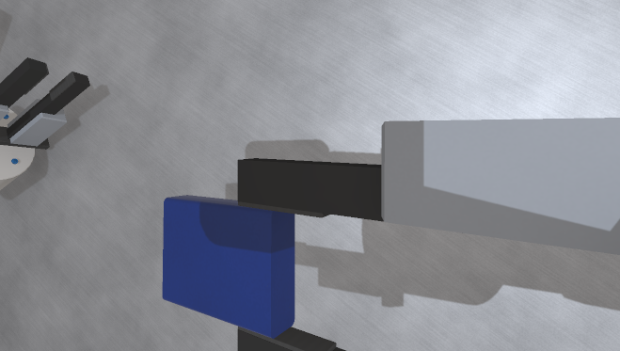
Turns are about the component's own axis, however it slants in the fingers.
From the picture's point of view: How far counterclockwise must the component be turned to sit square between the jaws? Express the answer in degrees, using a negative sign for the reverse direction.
+2
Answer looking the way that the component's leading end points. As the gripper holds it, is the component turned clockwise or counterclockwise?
Clockwise
